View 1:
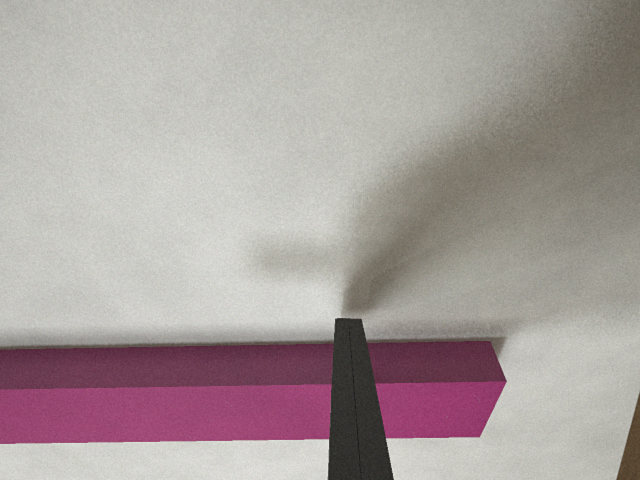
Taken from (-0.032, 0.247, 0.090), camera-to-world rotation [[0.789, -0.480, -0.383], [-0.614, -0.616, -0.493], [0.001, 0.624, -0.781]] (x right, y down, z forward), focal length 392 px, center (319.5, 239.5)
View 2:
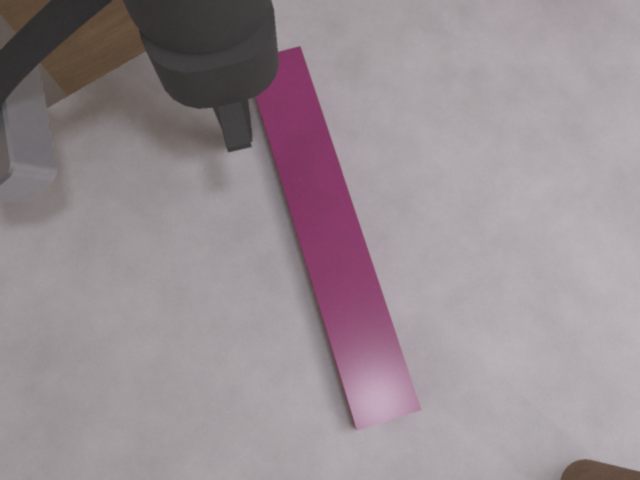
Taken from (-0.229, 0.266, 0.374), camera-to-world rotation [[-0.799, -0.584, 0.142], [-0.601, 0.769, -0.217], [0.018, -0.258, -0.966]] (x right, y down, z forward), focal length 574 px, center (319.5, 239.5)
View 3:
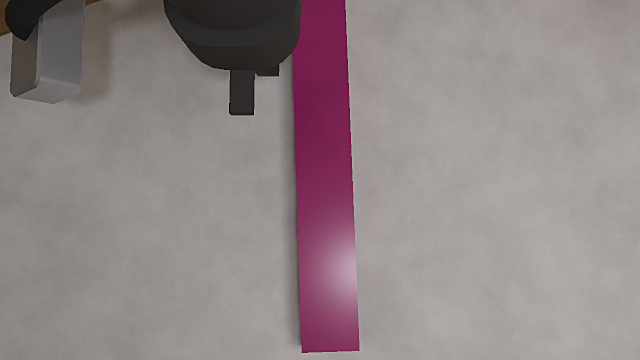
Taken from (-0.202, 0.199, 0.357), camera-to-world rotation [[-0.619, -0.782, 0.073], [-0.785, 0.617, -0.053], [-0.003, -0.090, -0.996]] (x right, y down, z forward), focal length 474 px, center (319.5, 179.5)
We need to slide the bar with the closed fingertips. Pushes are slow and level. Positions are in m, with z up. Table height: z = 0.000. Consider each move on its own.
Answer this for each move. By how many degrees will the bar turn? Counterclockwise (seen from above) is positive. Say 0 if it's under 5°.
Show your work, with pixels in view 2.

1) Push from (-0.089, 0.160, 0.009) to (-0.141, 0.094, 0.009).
Center of mass: (326, 224)
Path: (240, 139) to (357, 113)
Looking along the push, its line passes 0.073 m left of the center of mass.
Pushing on the left turns it clockwise.
Answer: -29

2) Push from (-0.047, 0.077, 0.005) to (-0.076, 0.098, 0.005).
Center of mass: (326, 224)
Path: (267, 28) to (280, 68)
Looking along the push, its line passes 0.003 m left of the center of mass.
That leaves almost no lever to turn it.
Answer: 0

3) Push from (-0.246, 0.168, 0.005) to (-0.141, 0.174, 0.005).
Center of mass: (326, 224)
Path: (420, 286) to (288, 201)
Looking along the push, its line passes 0.001 m right of the center of mass.
That leaves almost no lever to turn it.
Answer: 0

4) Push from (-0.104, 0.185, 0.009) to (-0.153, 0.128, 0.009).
Center of mass: (326, 224)
Path: (234, 179) to (343, 158)
Looking along the push, its line passes 0.044 m left of the center of mass.
Pushing on the left turns it clockwise.
Answer: -23

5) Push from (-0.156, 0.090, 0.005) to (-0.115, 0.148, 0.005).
Center of mass: (326, 224)
Path: (377, 122) to (280, 150)
Looking along the push, its line passes 0.061 m right of the center of mass.
Pushing on the right turns it counterclockwise.
Answer: 18

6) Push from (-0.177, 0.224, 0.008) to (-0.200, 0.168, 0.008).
Center of mass: (326, 224)
Path: (284, 290) to (363, 244)
Looking along the push, its line passes 0.024 m right of the center of mass.
Pushing on the right turns it counterclockwise.
Answer: 20

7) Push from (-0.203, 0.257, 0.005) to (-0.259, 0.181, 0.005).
Center of mass: (326, 224)
Path: (284, 357) to (425, 314)
Looking along the push, its line passes 0.075 m right of the center of mass.
Pushing on the right turns it counterclockwise.
Answer: 28

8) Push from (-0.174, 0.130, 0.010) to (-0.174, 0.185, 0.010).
Center of mass: (326, 224)
Path: (365, 177) to (317, 239)
Looking along the push, its line passes 0.002 m left of the center of mass.
That leaves almost no lever to turn it.
Answer: 0
